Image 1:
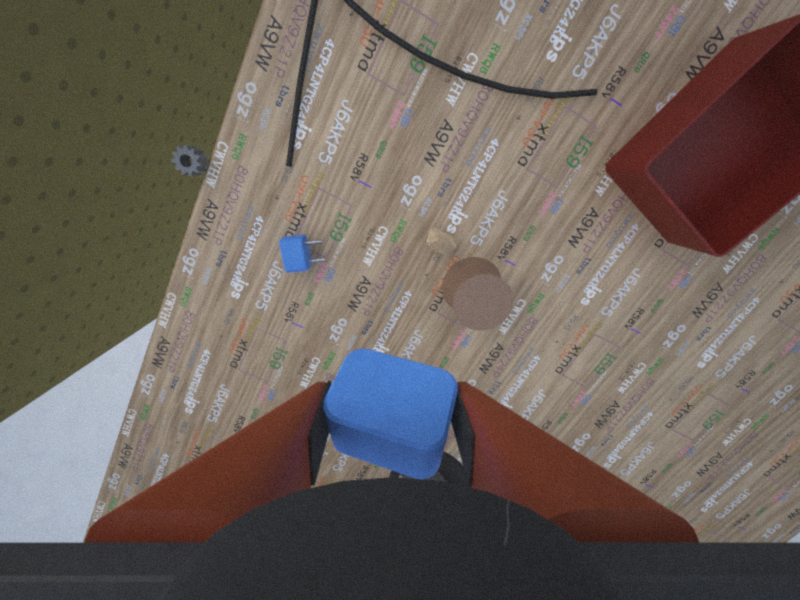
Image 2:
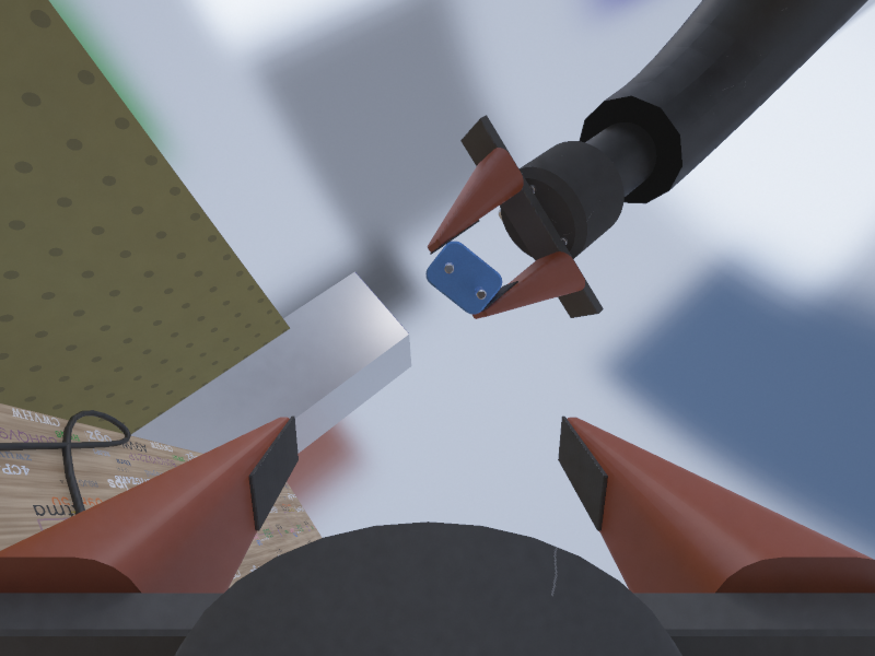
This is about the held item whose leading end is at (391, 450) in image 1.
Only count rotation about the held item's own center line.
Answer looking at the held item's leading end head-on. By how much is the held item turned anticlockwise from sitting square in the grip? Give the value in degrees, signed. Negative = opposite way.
+18
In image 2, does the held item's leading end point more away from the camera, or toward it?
toward
